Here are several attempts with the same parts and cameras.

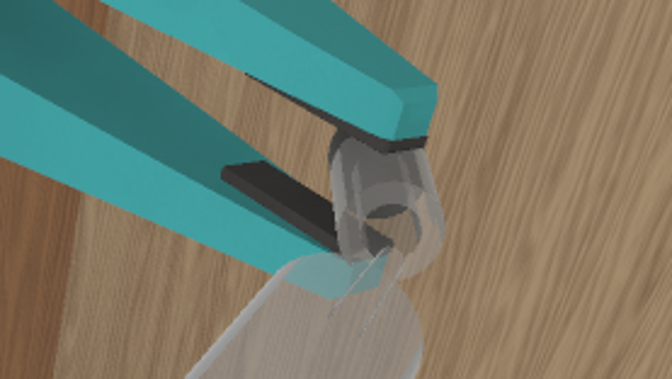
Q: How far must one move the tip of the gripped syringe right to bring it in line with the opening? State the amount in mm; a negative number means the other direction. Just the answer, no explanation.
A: 0.7

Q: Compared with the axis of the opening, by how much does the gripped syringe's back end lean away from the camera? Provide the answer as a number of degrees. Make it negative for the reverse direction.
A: -6
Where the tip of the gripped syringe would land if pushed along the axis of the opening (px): (389,253)
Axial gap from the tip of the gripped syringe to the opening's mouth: 2.1 mm

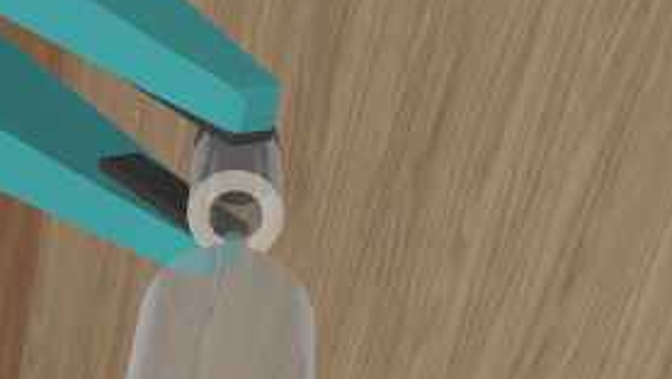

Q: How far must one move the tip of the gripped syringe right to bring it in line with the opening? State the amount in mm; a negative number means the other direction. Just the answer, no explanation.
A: 0.0

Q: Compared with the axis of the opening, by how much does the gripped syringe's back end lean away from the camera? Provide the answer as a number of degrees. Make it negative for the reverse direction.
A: 0
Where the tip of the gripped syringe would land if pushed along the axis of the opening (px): (236,188)
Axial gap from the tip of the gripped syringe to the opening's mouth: 18.7 mm

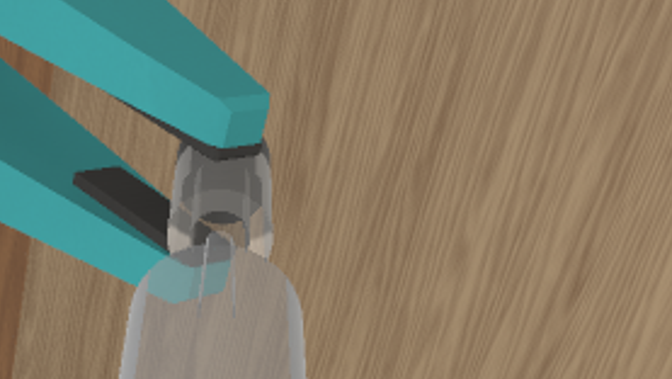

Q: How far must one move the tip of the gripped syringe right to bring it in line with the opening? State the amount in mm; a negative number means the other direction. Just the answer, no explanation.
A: 0.0

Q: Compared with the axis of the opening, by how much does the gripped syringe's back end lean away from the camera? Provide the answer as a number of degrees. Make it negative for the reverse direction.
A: 0
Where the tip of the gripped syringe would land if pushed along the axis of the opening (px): (220,238)
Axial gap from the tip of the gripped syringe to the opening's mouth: 1.5 mm

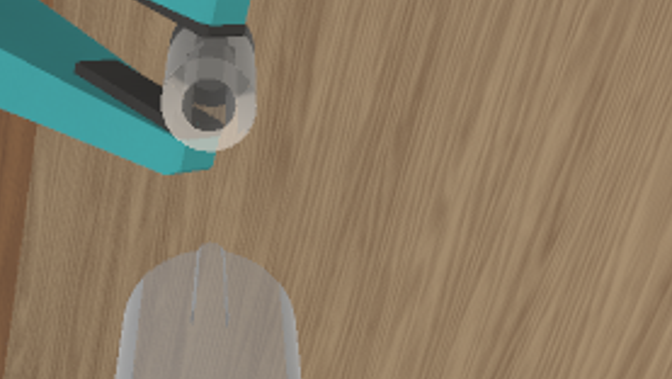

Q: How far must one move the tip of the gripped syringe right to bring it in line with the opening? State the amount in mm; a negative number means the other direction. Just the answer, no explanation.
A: -1.3

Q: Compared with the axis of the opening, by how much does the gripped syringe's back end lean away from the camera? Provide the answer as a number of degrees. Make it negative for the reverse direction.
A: -1
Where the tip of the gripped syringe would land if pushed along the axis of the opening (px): (214,170)
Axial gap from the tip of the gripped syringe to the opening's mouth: 30.0 mm

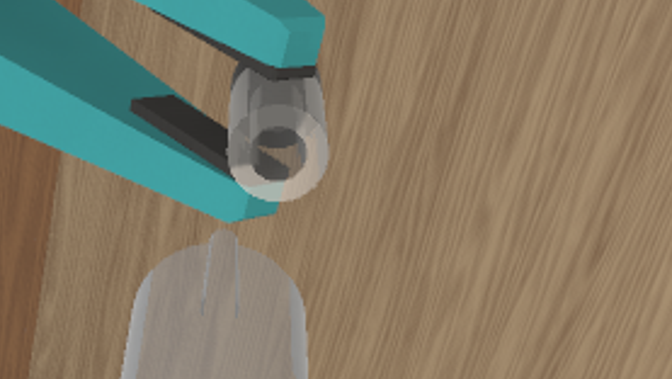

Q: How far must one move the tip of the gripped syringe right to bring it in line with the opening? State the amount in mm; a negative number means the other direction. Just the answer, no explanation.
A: 7.1

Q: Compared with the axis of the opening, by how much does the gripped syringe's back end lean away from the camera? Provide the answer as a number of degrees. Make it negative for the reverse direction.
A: 0
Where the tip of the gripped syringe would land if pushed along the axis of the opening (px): (226,196)
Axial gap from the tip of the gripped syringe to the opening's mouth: 14.7 mm

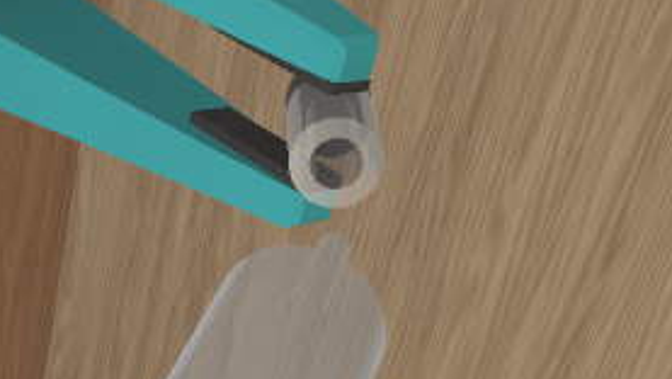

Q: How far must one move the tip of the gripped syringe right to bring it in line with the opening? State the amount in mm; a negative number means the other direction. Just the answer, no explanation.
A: 1.4
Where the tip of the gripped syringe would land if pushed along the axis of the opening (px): (326,164)
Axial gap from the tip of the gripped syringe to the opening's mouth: 27.5 mm

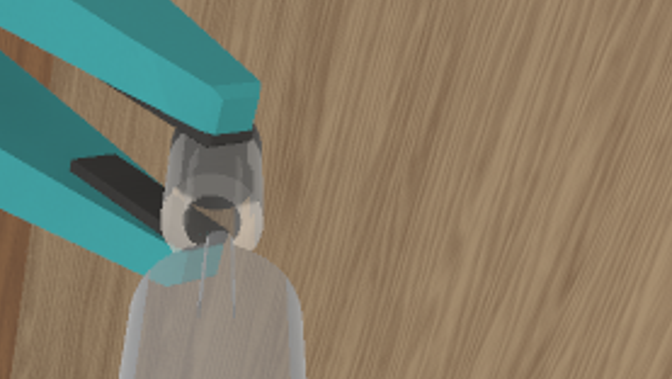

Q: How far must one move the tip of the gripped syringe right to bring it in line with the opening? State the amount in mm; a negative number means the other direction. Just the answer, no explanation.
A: -1.2

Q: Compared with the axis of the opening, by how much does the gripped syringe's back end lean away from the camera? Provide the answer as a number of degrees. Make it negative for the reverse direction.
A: 0
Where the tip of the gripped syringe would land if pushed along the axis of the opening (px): (220,218)
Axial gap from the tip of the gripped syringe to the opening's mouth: 7.8 mm

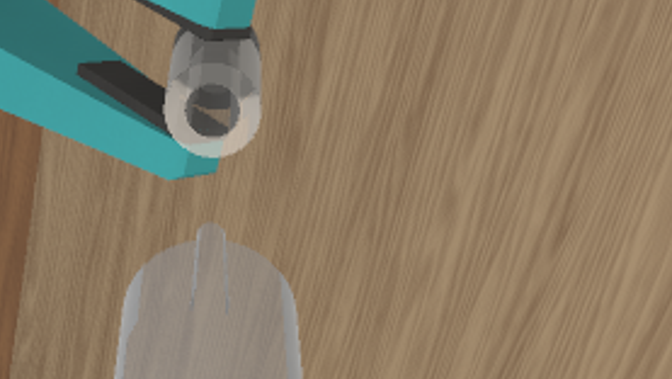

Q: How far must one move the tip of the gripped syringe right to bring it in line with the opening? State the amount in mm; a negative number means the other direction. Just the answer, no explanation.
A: -0.9

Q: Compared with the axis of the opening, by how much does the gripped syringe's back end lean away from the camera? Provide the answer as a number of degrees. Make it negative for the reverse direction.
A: 1
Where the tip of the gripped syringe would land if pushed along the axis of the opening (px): (215,158)
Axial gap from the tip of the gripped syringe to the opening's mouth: 26.6 mm
